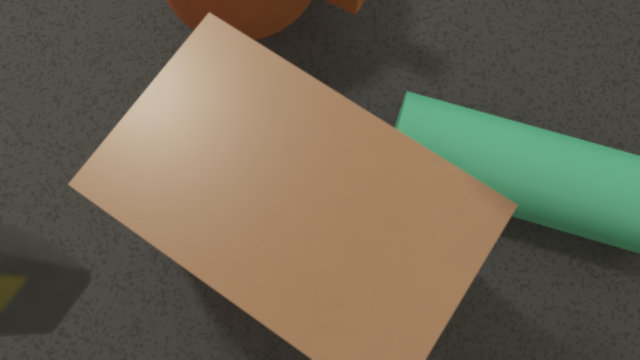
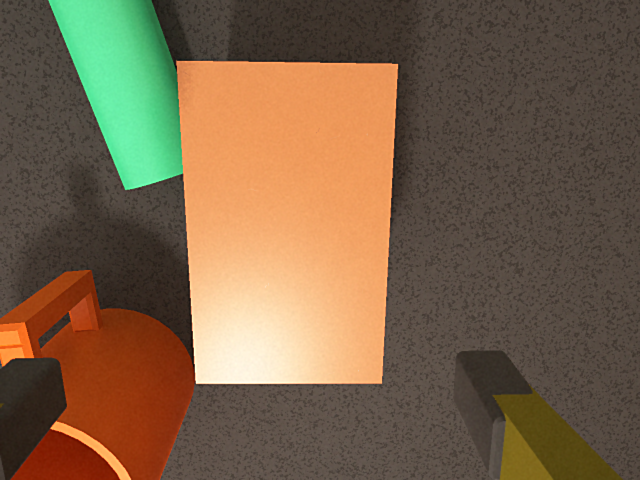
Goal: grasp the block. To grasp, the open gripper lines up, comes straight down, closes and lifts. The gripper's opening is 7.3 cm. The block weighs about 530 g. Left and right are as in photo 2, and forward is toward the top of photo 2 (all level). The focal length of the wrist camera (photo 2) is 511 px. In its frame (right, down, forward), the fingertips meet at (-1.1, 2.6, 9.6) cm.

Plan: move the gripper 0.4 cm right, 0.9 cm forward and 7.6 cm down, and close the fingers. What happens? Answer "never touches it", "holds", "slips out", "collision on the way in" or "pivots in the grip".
holds

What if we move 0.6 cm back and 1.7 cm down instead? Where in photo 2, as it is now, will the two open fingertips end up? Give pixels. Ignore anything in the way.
(104, 366) and (431, 361)
